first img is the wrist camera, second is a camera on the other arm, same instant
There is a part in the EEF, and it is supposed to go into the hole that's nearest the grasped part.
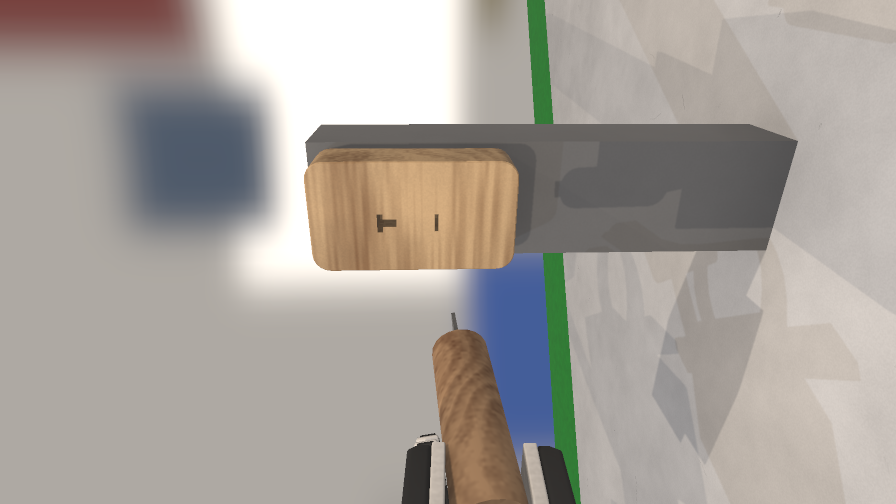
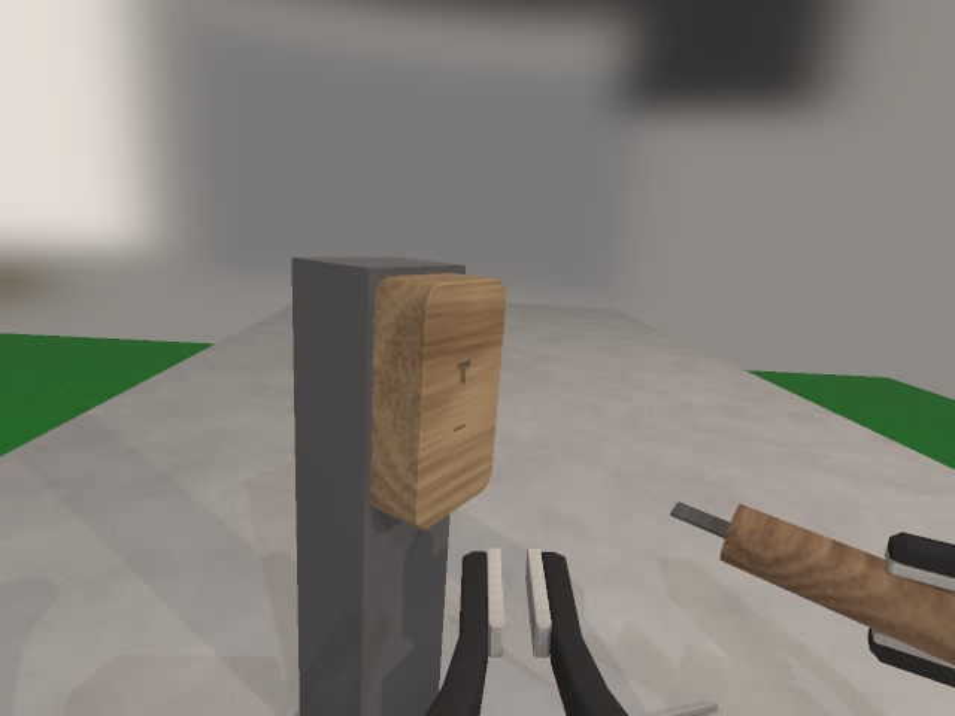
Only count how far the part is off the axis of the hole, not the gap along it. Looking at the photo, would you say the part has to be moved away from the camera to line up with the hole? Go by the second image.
No
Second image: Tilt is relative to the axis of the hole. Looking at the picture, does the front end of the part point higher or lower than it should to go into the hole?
higher
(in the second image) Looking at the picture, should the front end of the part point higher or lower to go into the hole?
lower
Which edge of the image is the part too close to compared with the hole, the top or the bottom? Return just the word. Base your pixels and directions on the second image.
bottom
